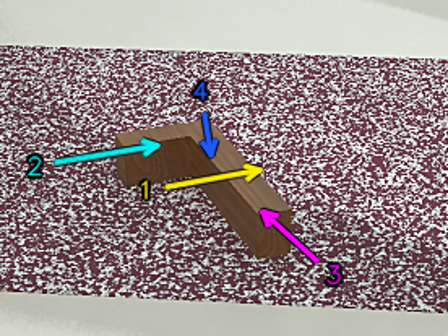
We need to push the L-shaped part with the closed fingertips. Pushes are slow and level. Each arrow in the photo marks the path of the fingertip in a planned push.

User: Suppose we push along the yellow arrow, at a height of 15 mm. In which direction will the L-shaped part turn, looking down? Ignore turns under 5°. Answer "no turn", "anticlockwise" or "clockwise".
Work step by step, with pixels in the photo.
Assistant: The push goes from (167, 186) to (259, 170).
In the photo, it goes mostly right.
The center of mass is at (210, 176). Projected to the push's height, it's at (210, 167).
The push's line passes below the center of mass.
Pushing right, below the center of mass, turns it counterclockwise.
Answer: anticlockwise
